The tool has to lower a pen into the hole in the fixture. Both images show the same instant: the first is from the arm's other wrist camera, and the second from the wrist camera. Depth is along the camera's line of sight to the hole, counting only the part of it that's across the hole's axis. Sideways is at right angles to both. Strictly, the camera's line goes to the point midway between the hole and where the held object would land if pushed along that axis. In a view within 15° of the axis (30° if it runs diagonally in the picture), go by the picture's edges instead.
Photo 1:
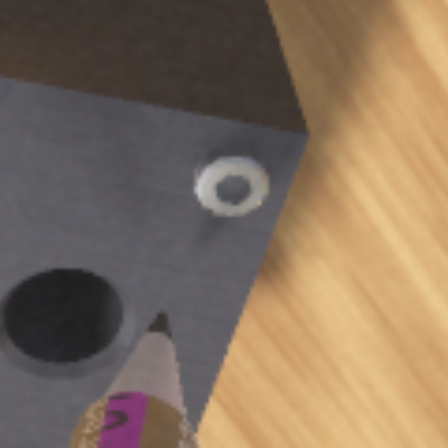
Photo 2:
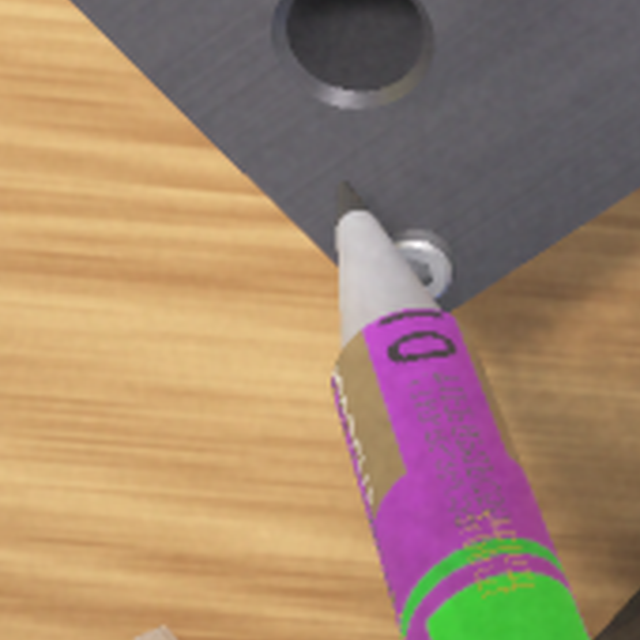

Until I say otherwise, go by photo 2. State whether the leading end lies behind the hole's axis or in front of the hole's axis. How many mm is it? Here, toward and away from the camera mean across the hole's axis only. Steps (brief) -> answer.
Photo 2: leading end at (343, 185), hole at (353, 38)
Photo 1: leading end at (162, 317), hole at (64, 324)
Let g be the gap along the axis, d the offset away from photo 2's camera, and s the offset to the right in photo 2
s ≈ 3.4 mm
In photo 2 it looks 10.7 mm out along the axis: 0.53 g + 0.85 d - 0.02 s = 10.7
In photo 1 it looks 0.4 mm out along the axis: 0.69 g - 0.12 d - 0.72 s = 0.4
Solving: g = 5.7 mm, d = 9.1 mm
So: behind, 9.1 mm

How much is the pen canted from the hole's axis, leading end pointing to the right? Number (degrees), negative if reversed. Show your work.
Leading end at (343, 185)
30 mm back along its center line: (427, 438)
If it were straight, that would be at (241, 456)
The difference has a component of 167.4 px to the right
At about 15.87 px/mm, that's 167.4 / 15.87 = 10.5 mm
Its back end leans asin(10.5 / 30) = 20° that way, so its leading end points to the left
So: -20
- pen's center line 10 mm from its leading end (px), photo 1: (151, 373)
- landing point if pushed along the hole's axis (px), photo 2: (358, 144)
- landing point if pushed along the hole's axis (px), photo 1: (153, 269)

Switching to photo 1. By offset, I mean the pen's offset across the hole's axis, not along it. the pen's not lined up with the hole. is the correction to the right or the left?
to the left

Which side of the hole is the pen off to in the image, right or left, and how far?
Right, 8.5 mm
